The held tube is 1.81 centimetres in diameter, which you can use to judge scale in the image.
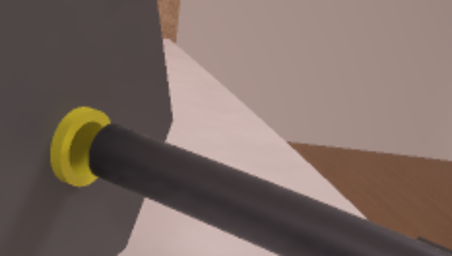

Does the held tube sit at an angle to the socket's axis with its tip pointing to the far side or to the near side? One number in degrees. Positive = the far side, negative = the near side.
-3
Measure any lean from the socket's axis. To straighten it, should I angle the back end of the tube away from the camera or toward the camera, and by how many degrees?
Toward the camera, 3 degrees
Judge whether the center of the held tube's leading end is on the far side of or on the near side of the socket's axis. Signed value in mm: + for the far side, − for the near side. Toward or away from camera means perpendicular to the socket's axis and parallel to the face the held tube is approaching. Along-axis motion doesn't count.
-1.4
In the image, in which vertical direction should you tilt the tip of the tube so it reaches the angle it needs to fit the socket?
Down
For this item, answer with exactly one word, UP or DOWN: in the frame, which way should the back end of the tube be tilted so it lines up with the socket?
UP
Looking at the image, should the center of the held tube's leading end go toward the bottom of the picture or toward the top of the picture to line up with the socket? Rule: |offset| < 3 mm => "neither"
neither
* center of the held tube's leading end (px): [106, 150]
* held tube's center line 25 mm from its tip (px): [169, 175]
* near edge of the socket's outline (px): [70, 143]
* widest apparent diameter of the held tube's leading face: 56 px
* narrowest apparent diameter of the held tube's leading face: 31 px
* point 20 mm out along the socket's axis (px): [135, 164]
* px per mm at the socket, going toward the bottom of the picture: 3.0
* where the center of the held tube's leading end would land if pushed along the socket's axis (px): [86, 143]
